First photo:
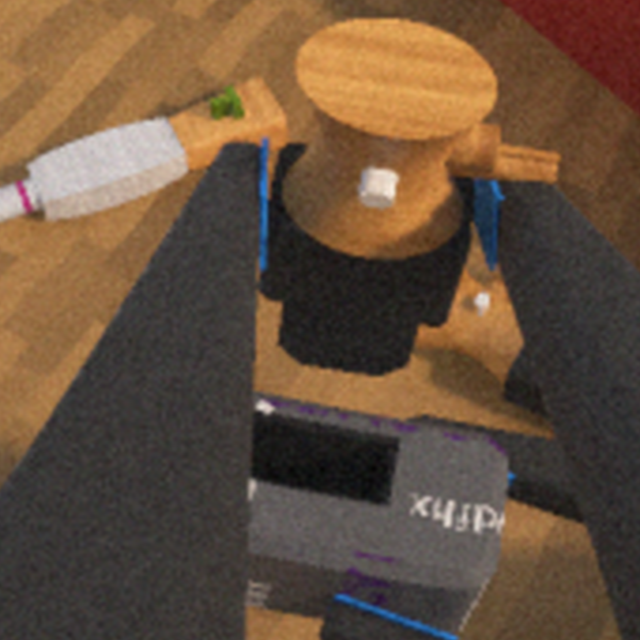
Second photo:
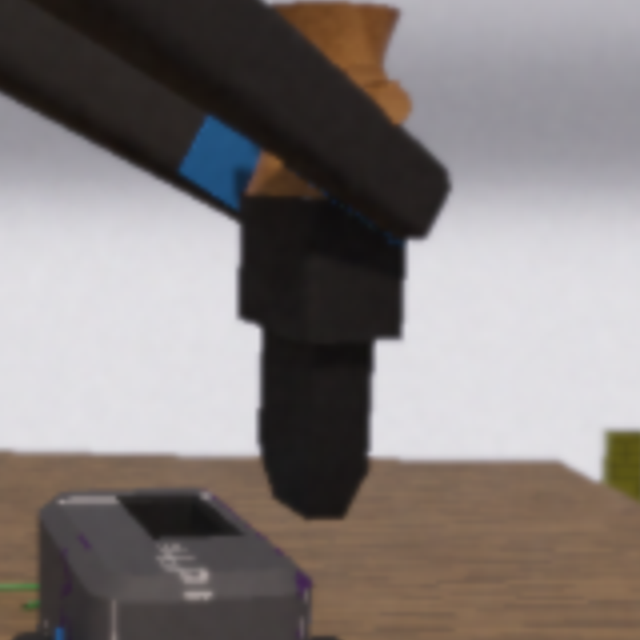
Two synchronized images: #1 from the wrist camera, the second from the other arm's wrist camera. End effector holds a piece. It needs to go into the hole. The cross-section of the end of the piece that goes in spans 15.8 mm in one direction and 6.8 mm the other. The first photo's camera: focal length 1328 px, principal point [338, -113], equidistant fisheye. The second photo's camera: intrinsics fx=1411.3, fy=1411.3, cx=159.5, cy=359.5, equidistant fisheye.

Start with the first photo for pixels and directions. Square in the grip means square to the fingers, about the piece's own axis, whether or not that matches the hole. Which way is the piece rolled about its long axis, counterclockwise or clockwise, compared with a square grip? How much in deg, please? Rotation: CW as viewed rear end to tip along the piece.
Clockwise, 9 degrees
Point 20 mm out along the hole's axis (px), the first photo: [333, 377]
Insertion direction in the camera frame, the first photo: [-0.10, 0.77, 0.63]
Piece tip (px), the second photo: [308, 508]
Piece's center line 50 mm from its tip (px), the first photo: [393, 95]
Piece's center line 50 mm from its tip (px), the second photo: [325, 37]
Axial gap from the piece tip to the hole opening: 0.02 cm
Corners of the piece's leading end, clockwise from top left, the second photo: [273, 499], [309, 497], [344, 519], [306, 521]
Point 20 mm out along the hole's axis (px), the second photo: [181, 324]
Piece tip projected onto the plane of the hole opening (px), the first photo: [341, 357]
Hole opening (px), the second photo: [176, 514]
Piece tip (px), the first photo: [341, 356]

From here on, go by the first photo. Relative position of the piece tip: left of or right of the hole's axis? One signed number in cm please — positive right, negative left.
0.03

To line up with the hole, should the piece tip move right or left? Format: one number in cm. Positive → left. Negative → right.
0.03

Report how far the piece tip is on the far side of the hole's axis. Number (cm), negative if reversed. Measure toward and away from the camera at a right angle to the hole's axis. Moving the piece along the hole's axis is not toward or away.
1.46
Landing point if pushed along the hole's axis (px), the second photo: [307, 510]
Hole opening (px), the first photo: [317, 457]

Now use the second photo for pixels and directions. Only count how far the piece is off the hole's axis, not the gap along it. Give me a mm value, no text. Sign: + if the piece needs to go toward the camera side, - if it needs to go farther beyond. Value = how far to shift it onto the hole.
4.1
